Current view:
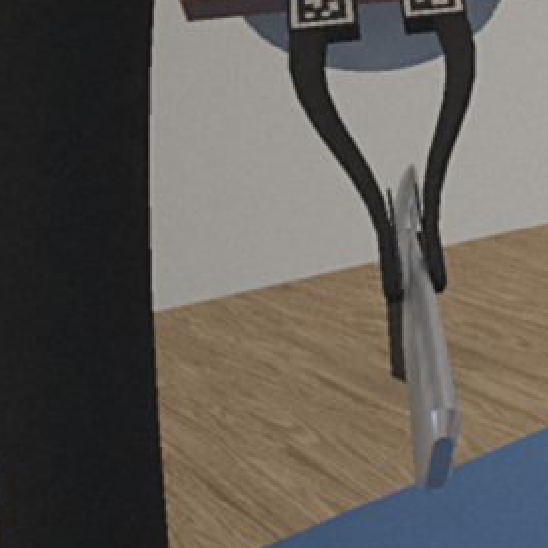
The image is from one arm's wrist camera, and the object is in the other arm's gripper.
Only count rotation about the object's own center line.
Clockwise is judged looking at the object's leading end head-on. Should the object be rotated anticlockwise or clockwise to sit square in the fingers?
anticlockwise
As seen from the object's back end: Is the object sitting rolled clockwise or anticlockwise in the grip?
anticlockwise
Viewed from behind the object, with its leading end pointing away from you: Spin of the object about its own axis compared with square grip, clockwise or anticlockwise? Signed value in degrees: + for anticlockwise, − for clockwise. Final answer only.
18
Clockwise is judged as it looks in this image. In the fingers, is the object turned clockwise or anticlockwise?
clockwise
